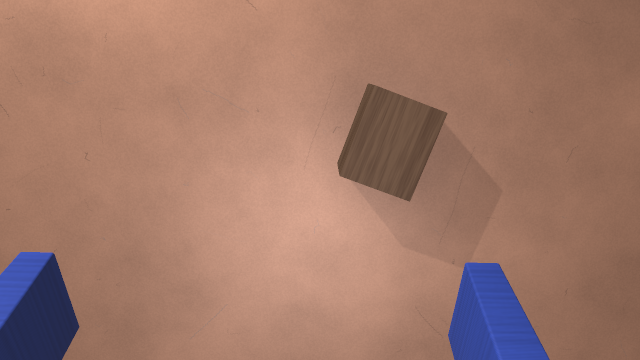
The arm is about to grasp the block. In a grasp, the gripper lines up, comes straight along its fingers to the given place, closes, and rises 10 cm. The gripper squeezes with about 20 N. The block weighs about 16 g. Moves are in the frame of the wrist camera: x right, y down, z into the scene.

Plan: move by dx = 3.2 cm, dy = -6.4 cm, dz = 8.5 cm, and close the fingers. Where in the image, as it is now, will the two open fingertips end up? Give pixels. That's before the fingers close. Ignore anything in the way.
[276, 60] and [481, 66]

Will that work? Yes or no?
No

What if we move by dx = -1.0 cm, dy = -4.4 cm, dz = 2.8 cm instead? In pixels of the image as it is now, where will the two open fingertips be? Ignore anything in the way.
[84, 88] and [383, 96]
